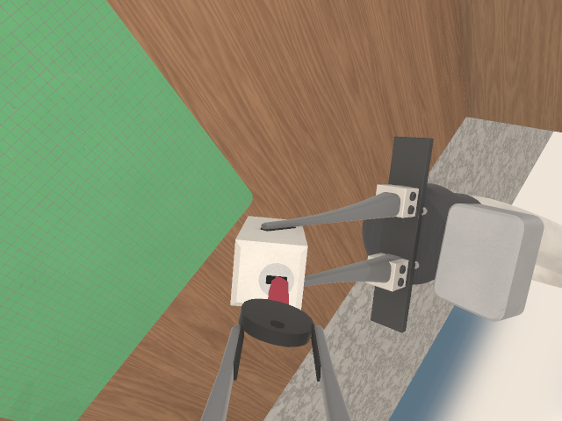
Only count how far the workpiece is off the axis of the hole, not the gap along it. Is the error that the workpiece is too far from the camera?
No
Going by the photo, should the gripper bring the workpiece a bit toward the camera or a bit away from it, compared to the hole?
A bit away from the camera, 1.7 mm.
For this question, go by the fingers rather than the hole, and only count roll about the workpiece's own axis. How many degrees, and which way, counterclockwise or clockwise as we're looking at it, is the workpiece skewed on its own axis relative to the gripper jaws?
14 degrees clockwise
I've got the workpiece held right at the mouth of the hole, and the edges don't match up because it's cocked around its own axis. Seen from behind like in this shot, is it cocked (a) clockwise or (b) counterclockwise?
a
